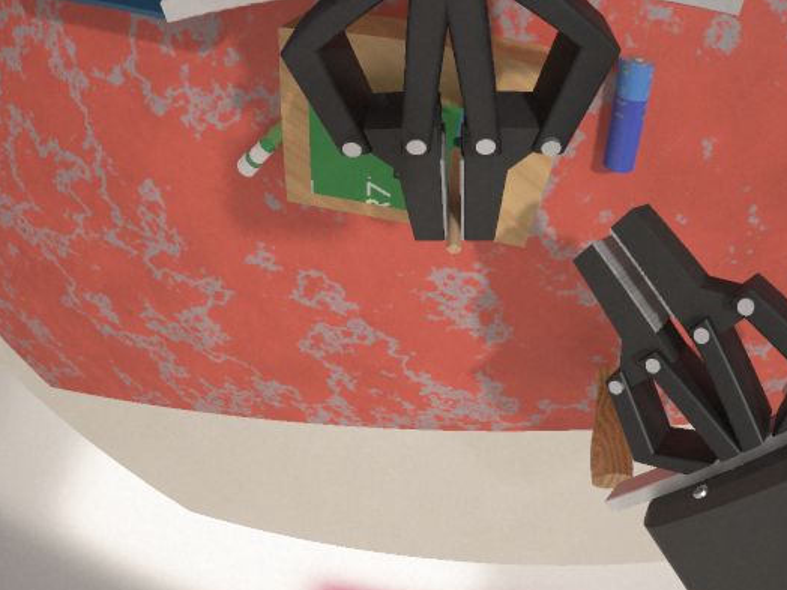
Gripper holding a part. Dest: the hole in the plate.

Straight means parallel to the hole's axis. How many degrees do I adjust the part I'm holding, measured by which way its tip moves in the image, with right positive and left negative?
9°

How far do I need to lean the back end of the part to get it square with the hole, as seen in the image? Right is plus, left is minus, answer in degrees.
-9°

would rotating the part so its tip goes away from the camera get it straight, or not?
yes

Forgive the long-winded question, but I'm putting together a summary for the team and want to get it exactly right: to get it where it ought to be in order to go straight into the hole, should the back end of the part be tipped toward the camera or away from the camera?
Toward

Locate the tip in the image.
(456,149)

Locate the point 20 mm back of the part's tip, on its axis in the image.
(455,191)

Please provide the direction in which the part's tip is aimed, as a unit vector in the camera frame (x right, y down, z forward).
[0.00, -0.85, 0.52]

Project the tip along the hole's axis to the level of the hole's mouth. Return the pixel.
(457,143)
